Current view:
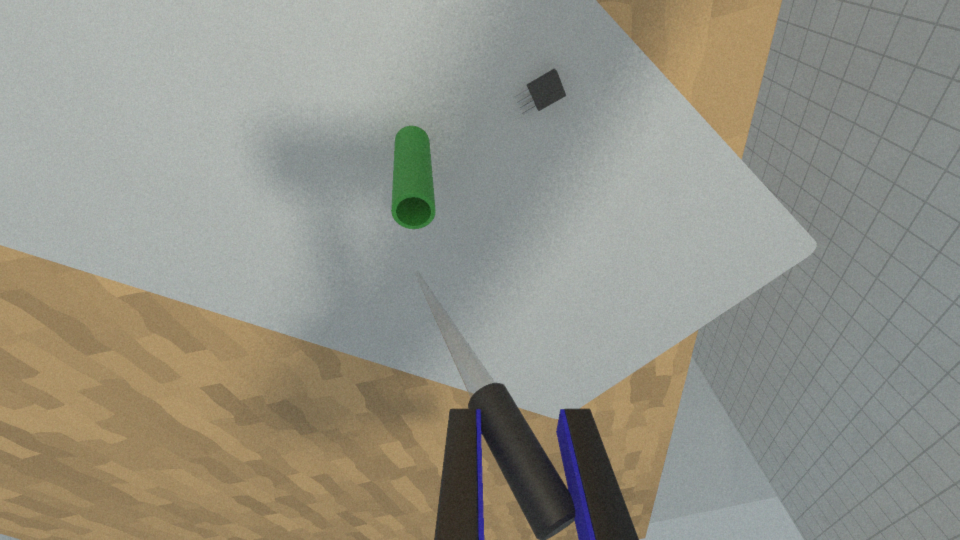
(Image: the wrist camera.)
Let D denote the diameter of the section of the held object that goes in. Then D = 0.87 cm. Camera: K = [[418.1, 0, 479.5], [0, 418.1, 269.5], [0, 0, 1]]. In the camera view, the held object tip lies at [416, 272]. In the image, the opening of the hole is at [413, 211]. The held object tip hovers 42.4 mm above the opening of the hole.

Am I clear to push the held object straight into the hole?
No. Swing the held object's tail end 21 degrees left and 3 degrees closer to the camera, pivoting on its tip. Then guide it straight in.
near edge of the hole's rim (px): [413, 197]
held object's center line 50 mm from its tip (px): [478, 381]
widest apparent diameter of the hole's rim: 35 px
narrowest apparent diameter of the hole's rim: 29 px
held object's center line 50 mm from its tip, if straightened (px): [419, 390]
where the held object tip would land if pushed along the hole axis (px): [414, 208]
